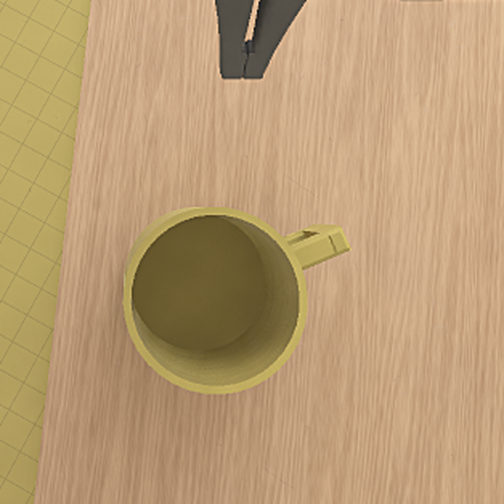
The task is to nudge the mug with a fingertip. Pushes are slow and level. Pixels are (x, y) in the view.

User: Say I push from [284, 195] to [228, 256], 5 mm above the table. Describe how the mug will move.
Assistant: It slides along with almost no turn.
